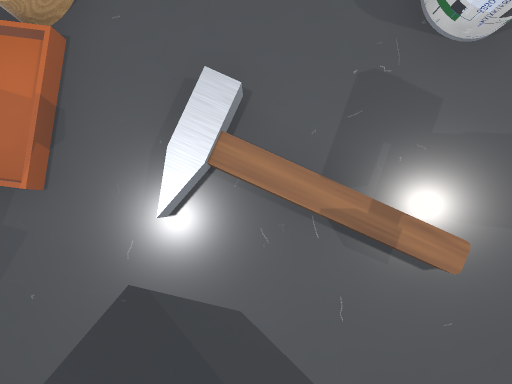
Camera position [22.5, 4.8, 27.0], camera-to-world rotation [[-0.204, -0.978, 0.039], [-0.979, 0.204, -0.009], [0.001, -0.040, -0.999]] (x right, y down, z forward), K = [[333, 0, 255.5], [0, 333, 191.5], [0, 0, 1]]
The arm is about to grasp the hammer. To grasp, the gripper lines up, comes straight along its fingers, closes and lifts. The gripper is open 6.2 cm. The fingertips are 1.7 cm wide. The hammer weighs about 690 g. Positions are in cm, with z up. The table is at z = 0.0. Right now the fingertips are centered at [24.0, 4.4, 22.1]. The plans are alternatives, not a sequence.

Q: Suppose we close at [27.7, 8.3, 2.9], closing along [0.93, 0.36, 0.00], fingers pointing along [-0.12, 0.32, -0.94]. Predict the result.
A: It slips out of the fingers as they lift.

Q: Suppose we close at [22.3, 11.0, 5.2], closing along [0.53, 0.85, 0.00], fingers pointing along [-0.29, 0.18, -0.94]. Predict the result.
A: The fingers miss it, and close on air.
